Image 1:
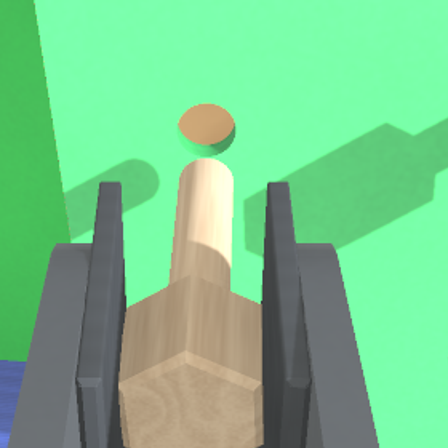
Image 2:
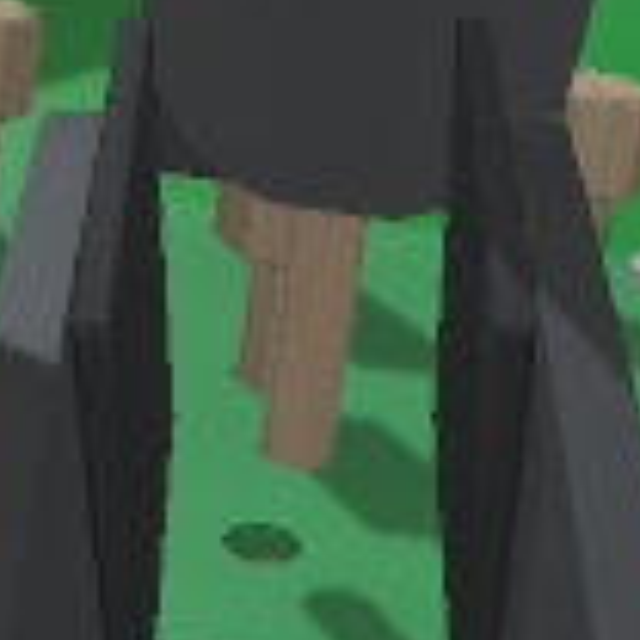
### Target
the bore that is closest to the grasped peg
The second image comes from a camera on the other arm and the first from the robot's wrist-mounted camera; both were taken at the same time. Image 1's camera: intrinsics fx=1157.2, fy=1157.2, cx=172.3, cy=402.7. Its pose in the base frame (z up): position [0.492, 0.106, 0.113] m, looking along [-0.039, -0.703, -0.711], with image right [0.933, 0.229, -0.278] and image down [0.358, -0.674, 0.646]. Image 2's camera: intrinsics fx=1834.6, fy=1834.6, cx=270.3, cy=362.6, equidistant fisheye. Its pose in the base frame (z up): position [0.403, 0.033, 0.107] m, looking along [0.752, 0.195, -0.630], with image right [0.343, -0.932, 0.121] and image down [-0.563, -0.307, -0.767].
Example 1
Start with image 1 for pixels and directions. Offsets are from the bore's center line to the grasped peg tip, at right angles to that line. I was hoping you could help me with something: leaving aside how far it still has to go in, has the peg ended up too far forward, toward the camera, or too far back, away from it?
back
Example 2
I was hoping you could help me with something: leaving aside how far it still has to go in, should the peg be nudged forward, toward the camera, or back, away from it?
forward
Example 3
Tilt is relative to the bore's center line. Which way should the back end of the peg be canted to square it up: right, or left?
It should be canted right.
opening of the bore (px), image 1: (206, 130)
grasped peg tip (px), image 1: (206, 182)
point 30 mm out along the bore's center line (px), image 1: (209, 347)
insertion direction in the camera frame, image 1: [0.02, -0.66, 0.75]
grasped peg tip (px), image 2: (295, 450)
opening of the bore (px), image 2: (262, 543)
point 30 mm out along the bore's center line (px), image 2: (329, 78)
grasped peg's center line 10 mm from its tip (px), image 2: (317, 301)
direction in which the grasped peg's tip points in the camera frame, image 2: [-0.12, 0.89, 0.44]
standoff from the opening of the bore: 7 mm
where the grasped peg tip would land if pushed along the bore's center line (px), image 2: (280, 546)
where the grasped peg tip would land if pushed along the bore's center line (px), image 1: (205, 142)
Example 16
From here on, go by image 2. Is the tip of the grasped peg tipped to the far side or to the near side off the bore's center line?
far side
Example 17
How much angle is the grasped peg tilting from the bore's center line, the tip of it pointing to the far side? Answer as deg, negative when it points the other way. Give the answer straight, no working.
2.3
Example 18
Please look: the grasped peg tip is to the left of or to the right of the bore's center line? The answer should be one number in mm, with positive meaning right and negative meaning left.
1
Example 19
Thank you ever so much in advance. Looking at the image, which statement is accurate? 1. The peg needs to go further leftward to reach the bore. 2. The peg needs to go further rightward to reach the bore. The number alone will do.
1
